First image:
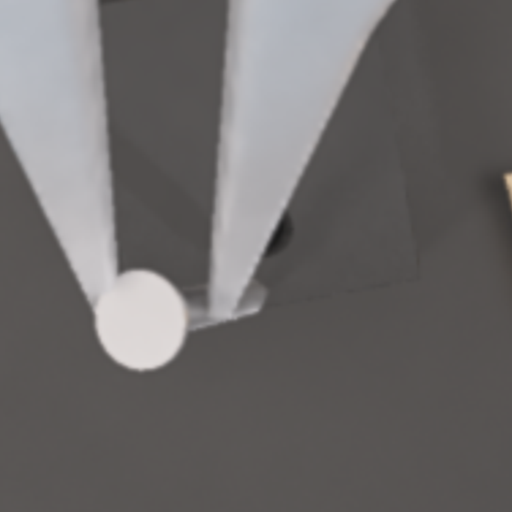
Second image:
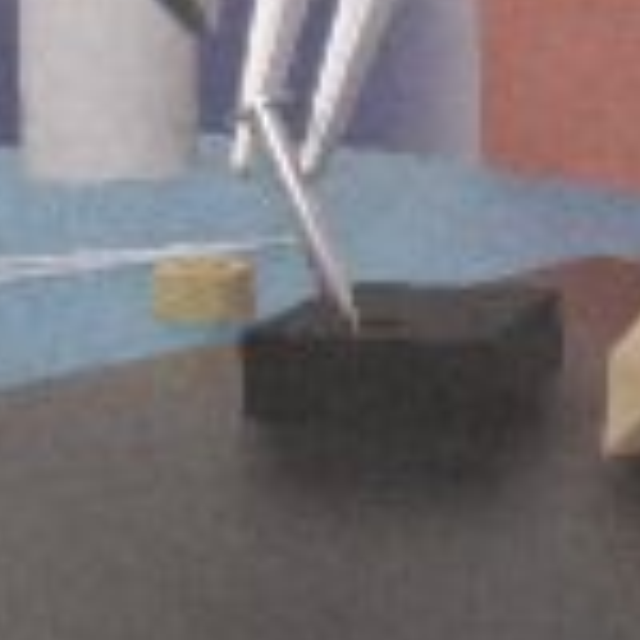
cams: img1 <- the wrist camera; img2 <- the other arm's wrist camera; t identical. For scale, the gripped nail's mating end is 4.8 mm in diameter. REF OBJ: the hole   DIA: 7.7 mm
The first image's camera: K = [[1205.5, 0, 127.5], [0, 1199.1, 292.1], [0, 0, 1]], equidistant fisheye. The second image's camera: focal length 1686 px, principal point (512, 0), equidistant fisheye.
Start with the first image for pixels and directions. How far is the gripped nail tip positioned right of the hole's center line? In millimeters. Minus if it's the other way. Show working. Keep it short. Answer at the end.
Leading end at (266, 291), hole at (265, 229)
Gap along the axis ≈ 0.3 mm
Pushed straight in, it lands at (266, 290)
Its miss has a component of 1.7 px right
Scale that way ≈ 7.34 px/mm
Offset = 1.7 / 7.34 = 0.2 mm
So: 0.2

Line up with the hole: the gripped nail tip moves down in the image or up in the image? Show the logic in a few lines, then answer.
Leading end at (266, 291), hole at (265, 229)
Gap along the axis ≈ 0.3 mm
Pushed straight in, it lands at (266, 290)
Its miss has a component of 61.9 px down in the image
Scale that way ≈ 7.32 px/mm
Offset = 61.9 / 7.32 = 8.5 mm
So: up
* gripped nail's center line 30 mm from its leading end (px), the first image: (171, 312)
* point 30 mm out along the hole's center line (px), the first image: (287, 241)
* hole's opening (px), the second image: (381, 322)
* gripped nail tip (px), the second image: (354, 330)
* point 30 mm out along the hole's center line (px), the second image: (375, 133)
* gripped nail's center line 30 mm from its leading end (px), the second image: (278, 153)
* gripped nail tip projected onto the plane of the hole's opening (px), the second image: (354, 332)
